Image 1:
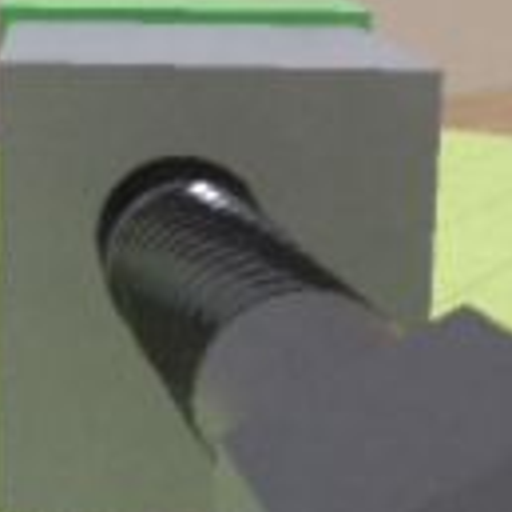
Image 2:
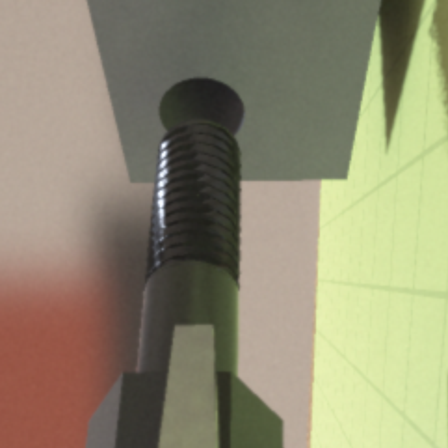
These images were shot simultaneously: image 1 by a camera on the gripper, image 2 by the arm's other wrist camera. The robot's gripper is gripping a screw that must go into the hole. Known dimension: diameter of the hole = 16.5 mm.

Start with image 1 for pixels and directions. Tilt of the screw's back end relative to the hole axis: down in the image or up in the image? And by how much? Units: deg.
1.0 degrees down
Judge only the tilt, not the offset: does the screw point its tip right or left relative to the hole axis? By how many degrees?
8.7 degrees left
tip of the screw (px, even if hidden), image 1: (188, 262)
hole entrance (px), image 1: (180, 238)
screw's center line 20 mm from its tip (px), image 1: (249, 333)
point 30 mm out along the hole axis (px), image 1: (211, 331)
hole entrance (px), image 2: (202, 114)
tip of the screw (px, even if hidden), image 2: (199, 154)
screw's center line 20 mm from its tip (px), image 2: (195, 232)
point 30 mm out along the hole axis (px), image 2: (194, 247)
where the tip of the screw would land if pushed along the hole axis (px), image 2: (201, 114)
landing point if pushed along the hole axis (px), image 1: (180, 237)
